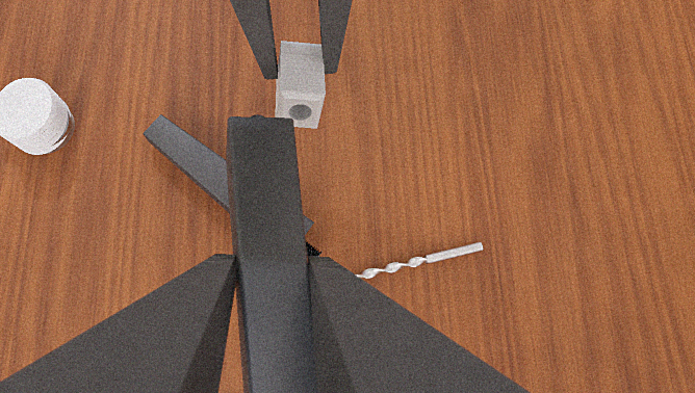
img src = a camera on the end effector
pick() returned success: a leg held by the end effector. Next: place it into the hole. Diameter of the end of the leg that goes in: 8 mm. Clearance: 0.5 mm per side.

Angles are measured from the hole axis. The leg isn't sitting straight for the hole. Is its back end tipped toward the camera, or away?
Toward
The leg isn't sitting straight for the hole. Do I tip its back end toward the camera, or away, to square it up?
Away
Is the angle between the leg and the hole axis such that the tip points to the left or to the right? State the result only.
left
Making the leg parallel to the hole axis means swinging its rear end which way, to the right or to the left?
left
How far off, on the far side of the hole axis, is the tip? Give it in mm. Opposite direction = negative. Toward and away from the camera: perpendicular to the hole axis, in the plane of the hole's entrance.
-6
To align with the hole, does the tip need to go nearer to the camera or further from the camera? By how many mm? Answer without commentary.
6 mm further
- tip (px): (257, 122)
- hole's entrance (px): (300, 112)
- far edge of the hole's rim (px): (299, 120)
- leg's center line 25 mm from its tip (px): (261, 169)
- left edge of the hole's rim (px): (288, 112)
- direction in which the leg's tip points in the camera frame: [-0.09, -0.65, 0.76]
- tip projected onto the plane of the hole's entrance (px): (258, 101)
